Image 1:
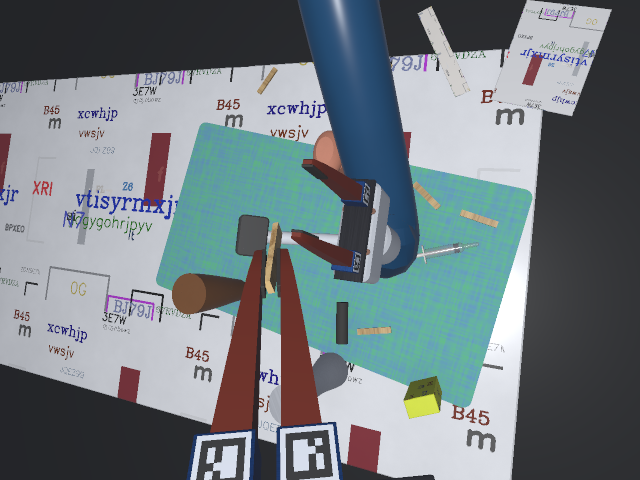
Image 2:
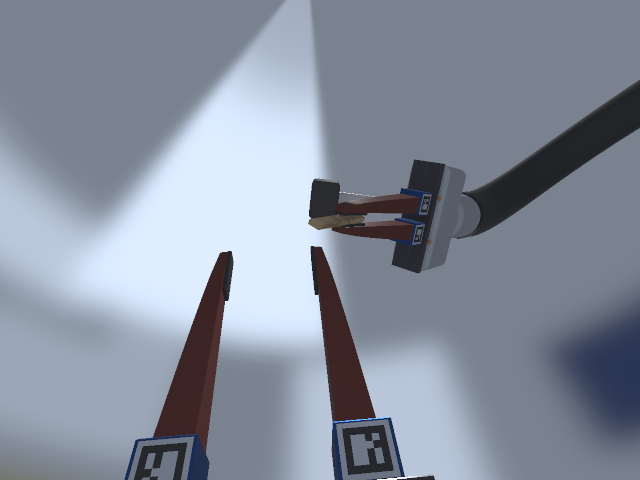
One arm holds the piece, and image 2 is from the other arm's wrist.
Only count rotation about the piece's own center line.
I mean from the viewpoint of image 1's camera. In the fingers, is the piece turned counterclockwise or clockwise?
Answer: Counterclockwise
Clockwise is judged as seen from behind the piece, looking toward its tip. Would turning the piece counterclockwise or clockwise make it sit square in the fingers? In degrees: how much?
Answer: Clockwise, 13°
